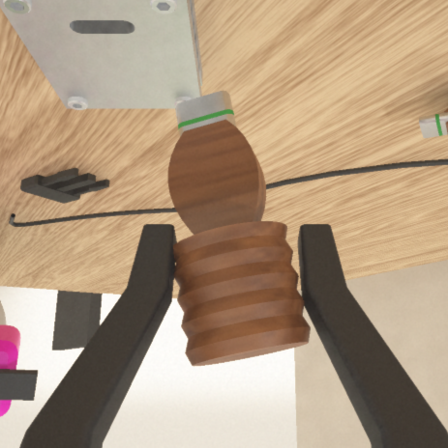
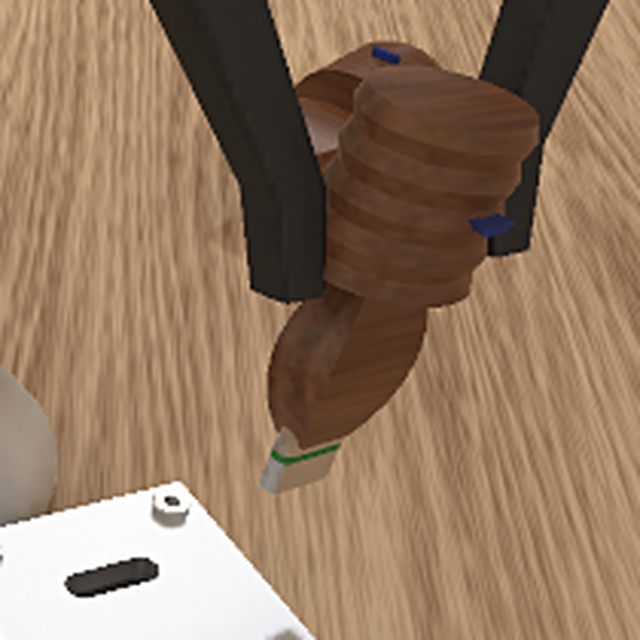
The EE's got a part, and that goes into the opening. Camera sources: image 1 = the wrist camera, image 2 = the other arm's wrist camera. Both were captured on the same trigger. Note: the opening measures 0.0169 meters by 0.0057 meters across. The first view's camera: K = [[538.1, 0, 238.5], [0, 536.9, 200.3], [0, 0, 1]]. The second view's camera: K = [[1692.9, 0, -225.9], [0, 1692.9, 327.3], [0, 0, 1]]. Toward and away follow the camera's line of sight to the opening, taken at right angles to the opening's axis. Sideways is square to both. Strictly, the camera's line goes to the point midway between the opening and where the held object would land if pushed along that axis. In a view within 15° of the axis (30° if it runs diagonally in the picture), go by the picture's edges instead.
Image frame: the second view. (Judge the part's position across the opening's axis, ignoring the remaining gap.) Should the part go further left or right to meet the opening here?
left
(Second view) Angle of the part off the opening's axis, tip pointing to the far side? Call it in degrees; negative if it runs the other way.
-9.0
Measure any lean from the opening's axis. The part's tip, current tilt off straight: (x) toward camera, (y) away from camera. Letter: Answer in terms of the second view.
x
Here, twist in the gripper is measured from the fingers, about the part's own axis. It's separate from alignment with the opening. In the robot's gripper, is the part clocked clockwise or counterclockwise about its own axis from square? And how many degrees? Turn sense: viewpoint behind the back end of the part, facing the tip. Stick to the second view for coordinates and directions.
counterclockwise, 13.3 deg
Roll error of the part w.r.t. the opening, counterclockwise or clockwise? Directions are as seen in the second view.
counterclockwise
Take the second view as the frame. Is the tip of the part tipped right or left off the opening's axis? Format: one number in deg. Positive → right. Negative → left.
-6.3
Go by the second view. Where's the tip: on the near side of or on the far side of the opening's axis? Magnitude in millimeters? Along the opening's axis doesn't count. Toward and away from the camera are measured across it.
far side, 12.9 mm
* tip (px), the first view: (202, 99)
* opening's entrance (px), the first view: (102, 27)
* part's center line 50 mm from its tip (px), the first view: (237, 286)
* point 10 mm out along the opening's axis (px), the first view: (99, 60)
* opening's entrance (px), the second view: (112, 577)
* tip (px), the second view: (293, 480)
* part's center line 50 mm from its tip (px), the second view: (411, 196)
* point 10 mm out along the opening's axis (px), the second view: (122, 531)
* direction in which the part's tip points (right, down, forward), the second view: [-0.19, 0.85, 0.49]
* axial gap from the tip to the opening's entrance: 18.1 mm
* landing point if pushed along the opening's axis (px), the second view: (269, 563)
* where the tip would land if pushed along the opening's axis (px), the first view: (203, 40)
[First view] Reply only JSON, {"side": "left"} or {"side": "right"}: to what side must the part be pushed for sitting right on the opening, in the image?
{"side": "left"}
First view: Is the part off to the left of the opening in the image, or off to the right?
It's off to the right.
